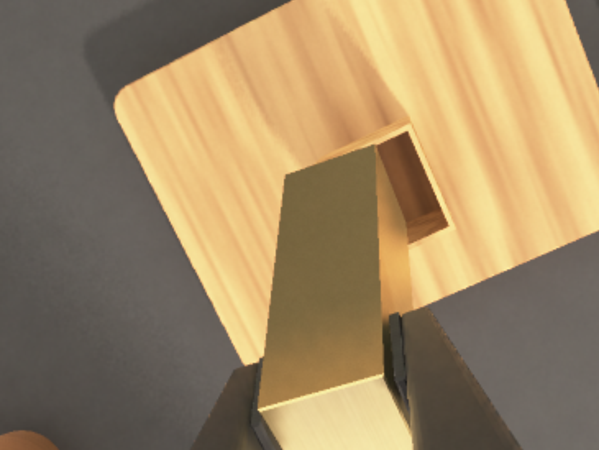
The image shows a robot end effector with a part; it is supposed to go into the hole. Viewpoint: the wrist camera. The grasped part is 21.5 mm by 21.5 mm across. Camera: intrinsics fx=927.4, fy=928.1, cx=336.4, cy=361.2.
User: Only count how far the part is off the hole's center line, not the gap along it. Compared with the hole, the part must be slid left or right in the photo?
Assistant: Right

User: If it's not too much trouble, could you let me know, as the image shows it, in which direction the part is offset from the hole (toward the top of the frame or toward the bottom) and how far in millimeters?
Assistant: Toward the top of the frame, 2.0 mm

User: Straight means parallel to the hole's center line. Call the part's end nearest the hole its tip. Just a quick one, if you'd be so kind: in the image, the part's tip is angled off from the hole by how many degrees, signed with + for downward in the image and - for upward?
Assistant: -22.5°

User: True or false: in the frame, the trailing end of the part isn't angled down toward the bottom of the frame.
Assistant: False

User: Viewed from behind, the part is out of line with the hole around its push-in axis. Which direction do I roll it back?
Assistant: Counterclockwise

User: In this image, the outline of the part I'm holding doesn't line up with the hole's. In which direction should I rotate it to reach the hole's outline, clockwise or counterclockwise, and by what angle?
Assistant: Counterclockwise, 4.8°.

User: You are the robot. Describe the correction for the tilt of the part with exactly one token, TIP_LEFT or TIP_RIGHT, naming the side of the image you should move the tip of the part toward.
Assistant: TIP_RIGHT
